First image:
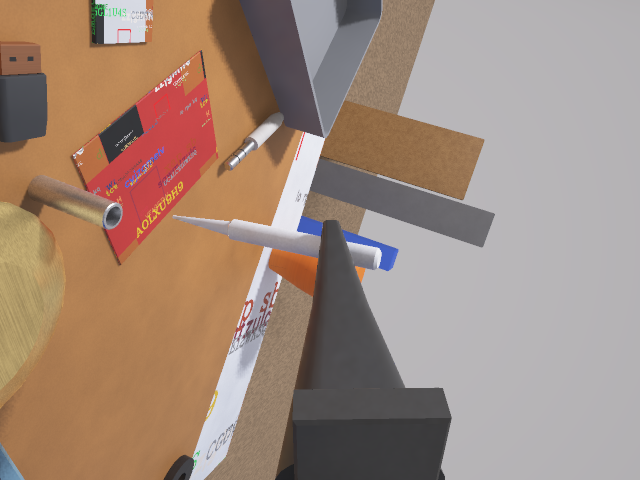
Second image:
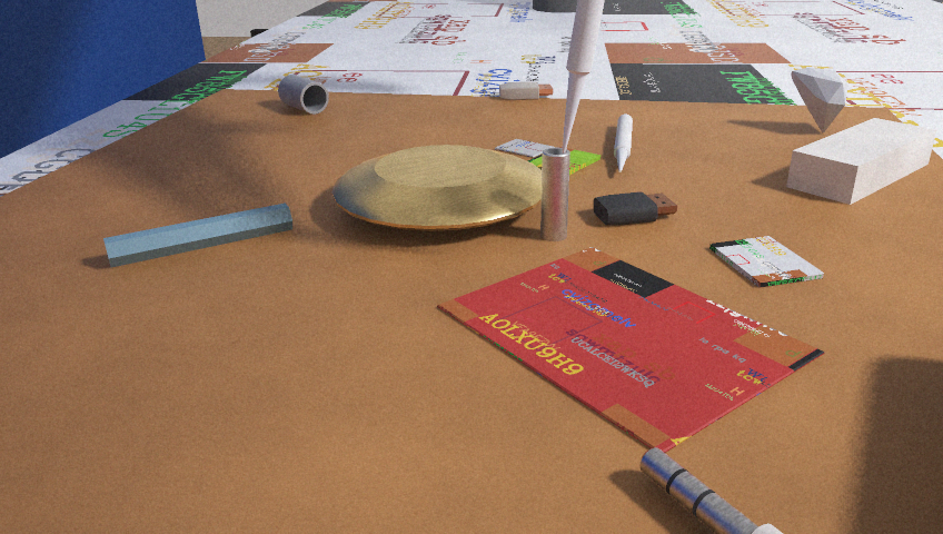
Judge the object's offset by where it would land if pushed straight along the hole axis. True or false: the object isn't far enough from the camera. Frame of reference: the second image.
True
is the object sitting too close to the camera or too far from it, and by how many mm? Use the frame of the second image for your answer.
too close to the camera, 25.2 mm
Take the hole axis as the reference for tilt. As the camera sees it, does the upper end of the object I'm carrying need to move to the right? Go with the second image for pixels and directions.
No
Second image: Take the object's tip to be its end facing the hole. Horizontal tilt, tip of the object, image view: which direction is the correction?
Right
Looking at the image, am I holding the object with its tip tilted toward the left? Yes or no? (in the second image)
Yes
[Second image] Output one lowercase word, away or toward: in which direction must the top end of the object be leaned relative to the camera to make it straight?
toward
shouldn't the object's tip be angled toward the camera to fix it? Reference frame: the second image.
no
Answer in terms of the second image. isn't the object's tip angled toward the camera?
yes
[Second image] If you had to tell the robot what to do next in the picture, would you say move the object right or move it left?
I'd say move it left.
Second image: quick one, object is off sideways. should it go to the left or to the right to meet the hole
to the left
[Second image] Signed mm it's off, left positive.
-2.5 mm
